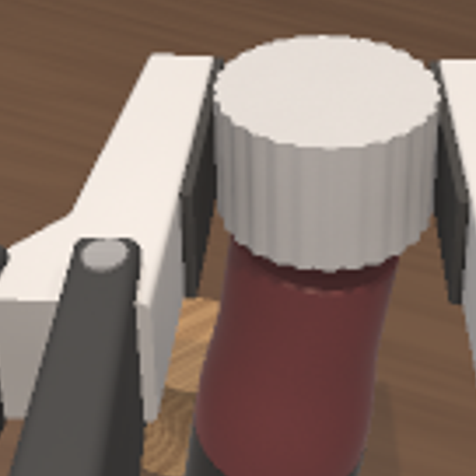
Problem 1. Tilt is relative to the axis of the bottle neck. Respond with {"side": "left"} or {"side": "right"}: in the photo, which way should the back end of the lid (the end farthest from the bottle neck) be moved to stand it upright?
{"side": "right"}

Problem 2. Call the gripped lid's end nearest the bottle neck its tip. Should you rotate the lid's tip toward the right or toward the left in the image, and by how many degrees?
Toward the left, 8.4°
